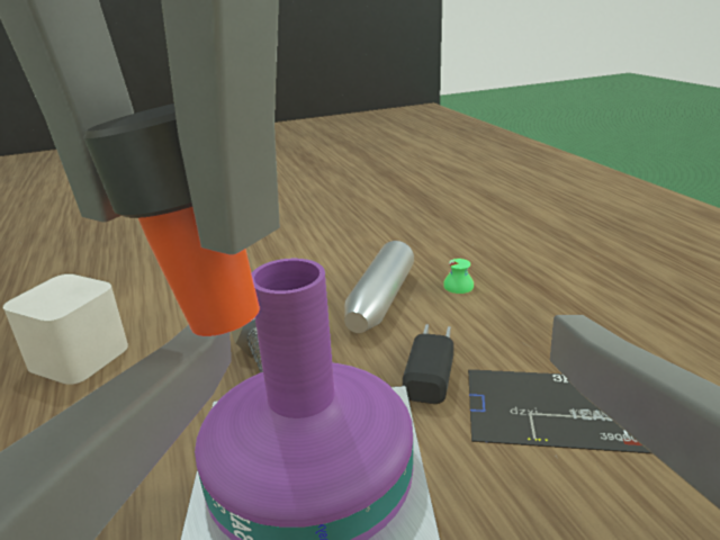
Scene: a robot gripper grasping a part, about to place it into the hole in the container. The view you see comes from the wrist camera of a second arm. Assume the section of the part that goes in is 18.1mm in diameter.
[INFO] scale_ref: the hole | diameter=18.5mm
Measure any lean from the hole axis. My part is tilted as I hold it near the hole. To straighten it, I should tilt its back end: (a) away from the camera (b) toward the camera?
b

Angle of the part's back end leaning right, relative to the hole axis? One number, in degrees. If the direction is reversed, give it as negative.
-9

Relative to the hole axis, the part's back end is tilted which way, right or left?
Left

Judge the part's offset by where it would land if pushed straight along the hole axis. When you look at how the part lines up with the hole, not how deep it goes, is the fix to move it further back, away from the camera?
Yes

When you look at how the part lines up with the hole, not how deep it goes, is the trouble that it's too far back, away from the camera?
No

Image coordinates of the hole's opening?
(287, 274)

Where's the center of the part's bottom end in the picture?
(225, 317)

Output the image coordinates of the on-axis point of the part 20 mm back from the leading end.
(194, 231)

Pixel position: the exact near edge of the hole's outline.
(290, 290)

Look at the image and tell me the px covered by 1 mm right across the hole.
3.5

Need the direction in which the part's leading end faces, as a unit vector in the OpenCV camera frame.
[0.21, 0.89, 0.41]

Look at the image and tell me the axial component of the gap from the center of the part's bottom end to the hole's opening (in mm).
10.6

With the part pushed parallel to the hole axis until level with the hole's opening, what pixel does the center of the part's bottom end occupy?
(232, 358)

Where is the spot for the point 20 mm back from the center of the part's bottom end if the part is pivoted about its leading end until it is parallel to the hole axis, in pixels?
(209, 231)

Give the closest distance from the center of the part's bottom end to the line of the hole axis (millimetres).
40.1
